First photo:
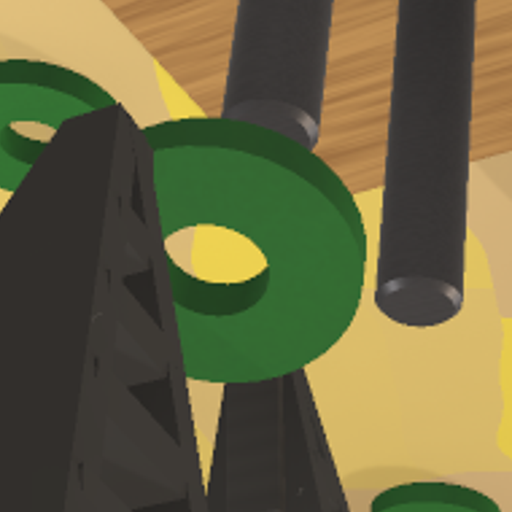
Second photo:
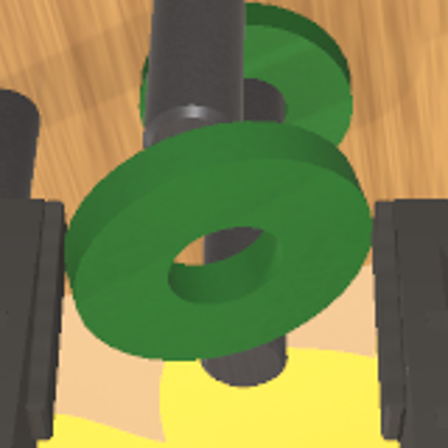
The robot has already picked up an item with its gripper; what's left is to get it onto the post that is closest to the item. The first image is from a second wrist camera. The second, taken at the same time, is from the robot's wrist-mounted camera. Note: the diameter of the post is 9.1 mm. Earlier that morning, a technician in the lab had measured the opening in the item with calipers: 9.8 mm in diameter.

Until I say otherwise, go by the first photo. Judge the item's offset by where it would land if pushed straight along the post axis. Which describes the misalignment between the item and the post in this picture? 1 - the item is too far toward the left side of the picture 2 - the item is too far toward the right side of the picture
1
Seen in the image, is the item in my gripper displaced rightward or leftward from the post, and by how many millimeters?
Leftward, 3 mm
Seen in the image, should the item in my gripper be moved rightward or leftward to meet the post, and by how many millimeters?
Rightward, 3 mm
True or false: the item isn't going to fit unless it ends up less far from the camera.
False
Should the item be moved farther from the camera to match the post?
Yes
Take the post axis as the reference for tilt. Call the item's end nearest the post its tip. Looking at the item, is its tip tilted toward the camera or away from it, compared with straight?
away
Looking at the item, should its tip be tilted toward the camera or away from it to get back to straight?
toward
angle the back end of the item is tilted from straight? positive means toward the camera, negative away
+17°
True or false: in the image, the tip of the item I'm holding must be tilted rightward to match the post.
False
